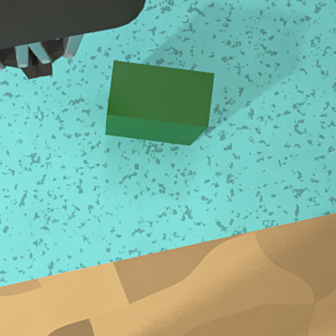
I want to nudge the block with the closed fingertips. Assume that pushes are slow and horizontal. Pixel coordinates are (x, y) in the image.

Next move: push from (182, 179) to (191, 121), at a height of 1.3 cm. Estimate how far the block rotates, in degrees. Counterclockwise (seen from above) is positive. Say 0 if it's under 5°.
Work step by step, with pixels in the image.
In the image, it goes mostly up.
The center of mass is at (155, 106). Projected to the push's height, it's at (152, 113).
The push's line passes right of the center of mass.
Pushing up, right of the center of mass, turns it counterclockwise.
Answer: 31
